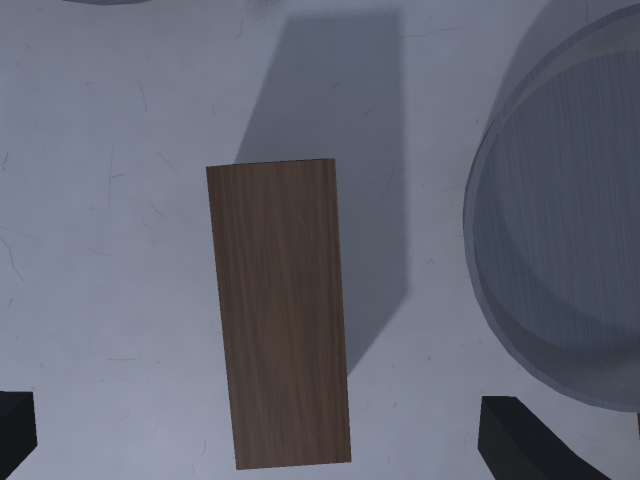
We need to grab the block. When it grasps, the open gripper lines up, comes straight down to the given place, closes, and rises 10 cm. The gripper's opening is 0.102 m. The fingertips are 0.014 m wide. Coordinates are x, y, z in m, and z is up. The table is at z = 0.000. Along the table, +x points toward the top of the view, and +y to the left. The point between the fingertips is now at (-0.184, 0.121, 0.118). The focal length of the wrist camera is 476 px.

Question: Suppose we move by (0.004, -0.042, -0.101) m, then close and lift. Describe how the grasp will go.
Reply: A finger hits the block on the way in.
